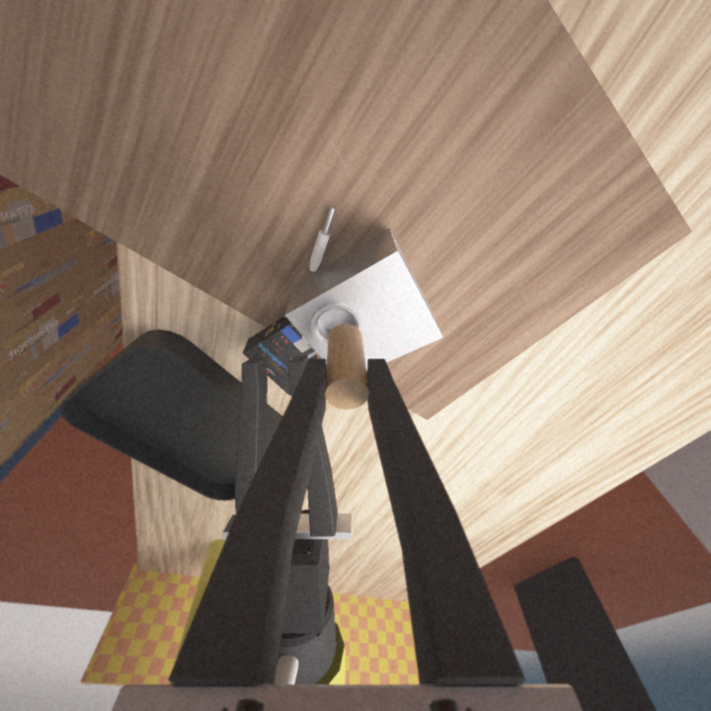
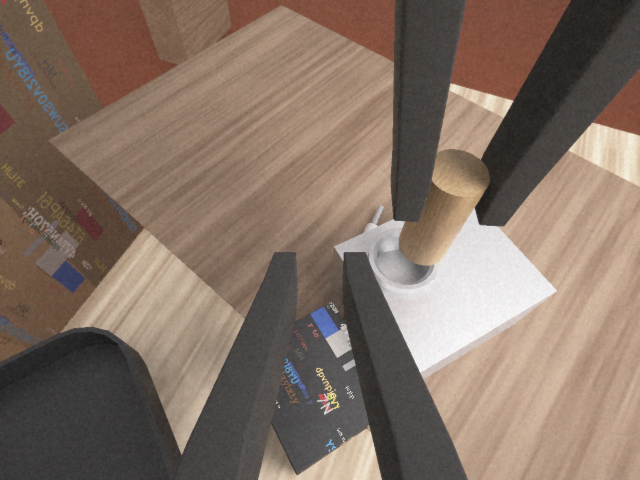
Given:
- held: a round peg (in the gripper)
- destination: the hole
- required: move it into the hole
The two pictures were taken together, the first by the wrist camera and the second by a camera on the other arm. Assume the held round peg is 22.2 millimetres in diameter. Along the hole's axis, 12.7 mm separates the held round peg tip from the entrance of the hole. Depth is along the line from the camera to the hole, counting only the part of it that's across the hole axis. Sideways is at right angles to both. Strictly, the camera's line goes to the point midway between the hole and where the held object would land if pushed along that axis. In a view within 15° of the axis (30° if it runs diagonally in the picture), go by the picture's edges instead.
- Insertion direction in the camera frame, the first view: [0.00, -0.61, 0.80]
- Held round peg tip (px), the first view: (345, 338)
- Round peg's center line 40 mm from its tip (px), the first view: (346, 382)
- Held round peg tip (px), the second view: (422, 244)
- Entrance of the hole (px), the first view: (336, 327)
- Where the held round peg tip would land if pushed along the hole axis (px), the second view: (416, 257)
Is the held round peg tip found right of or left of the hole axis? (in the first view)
Right
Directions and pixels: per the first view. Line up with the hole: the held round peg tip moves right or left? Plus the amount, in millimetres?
Left, 5.9 mm
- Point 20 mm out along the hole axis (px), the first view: (335, 345)
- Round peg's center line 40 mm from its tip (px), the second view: (450, 189)
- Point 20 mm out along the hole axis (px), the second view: (412, 235)
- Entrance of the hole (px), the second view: (404, 257)
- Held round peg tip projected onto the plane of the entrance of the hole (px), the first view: (345, 327)
